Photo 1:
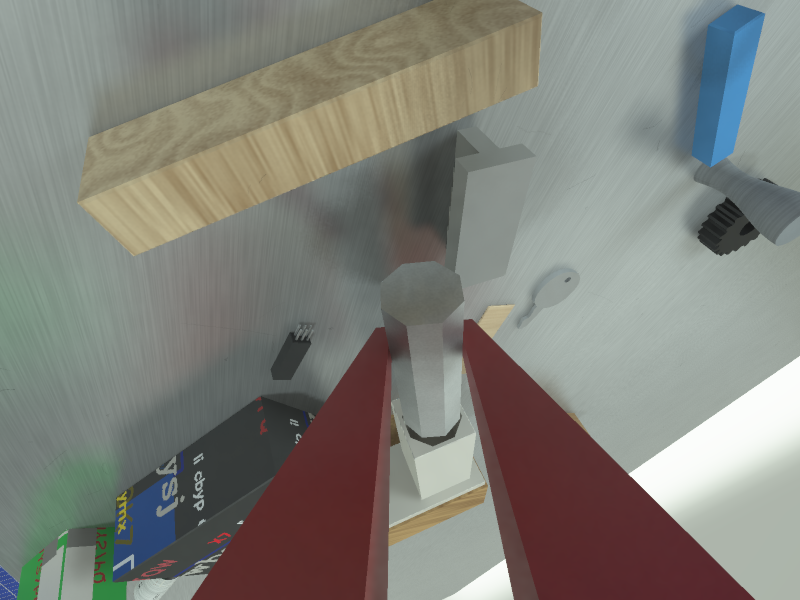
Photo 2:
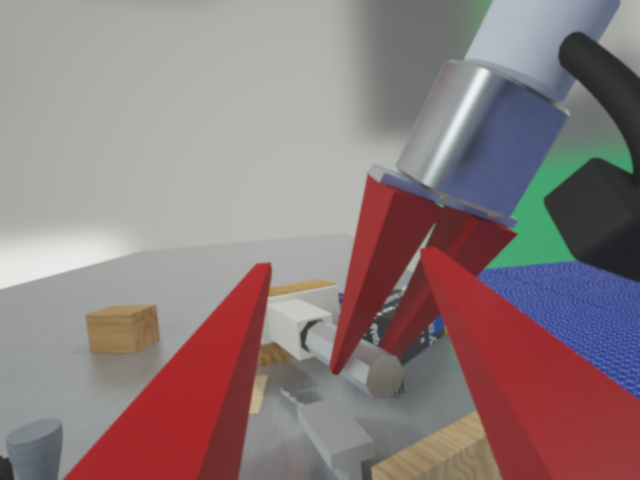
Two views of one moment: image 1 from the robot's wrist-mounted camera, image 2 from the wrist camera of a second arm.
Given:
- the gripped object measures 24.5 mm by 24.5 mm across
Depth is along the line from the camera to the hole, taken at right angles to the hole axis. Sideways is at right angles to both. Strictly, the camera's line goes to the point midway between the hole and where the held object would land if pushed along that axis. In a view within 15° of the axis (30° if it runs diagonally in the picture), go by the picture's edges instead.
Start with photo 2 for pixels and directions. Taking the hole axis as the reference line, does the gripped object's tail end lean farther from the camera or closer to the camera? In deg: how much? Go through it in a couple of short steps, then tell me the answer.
If it were straight, the gripped object would be seen about 30° from end-on
It's seen about 31° from end-on
Its tail end leans 31 - 30 = 1° farther from the camera, so its tip points closer to the camera
Answer: 1° farther
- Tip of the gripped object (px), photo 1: (431, 410)
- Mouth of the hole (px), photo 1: (431, 416)
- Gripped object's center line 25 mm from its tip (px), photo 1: (428, 383)
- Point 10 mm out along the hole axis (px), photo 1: (431, 407)
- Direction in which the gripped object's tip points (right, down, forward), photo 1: [0.09, 0.63, 0.77]
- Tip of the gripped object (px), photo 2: (321, 338)
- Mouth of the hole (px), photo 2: (315, 336)
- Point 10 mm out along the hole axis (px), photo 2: (321, 340)
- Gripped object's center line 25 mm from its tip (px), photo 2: (337, 348)
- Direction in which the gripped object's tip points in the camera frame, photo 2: [-0.44, -0.03, 0.90]
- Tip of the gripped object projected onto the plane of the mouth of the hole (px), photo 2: (316, 335)
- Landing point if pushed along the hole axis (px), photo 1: (431, 418)
